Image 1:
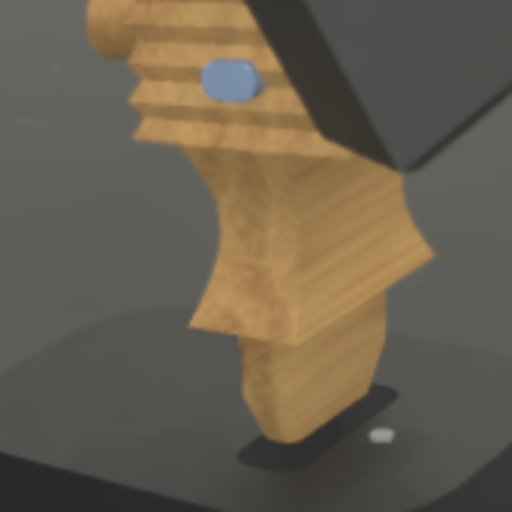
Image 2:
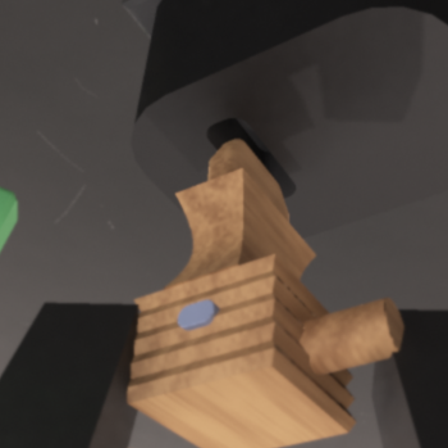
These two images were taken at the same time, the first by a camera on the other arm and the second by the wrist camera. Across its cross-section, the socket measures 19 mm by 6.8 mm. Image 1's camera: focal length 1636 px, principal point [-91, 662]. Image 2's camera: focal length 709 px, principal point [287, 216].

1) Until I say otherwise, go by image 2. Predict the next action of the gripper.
It's lined up and straight, so guide it straight in.
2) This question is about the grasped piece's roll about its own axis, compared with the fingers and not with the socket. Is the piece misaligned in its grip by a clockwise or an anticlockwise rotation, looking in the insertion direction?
Anticlockwise
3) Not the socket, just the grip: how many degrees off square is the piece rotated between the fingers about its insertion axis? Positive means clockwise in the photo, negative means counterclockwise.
-30°
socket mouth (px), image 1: [319, 424]
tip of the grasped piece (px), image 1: [316, 412]
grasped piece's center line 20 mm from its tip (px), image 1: [311, 187]
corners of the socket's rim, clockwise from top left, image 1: [224, 460], [343, 377], [409, 390], [291, 476]
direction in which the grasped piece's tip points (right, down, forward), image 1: [0.15, 0.84, 0.53]
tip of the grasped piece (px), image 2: [251, 167]
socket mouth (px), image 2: [253, 162]
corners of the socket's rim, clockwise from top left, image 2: [199, 129], [240, 113], [301, 192], [264, 205]
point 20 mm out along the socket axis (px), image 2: [249, 271]
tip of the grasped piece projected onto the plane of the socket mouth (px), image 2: [252, 161]
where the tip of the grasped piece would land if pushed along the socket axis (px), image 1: [316, 426]
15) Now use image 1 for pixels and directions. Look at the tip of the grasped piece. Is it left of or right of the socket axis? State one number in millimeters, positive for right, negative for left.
0
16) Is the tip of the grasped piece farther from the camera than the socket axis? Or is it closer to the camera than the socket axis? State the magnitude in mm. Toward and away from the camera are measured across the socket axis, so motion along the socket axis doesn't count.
0 mm
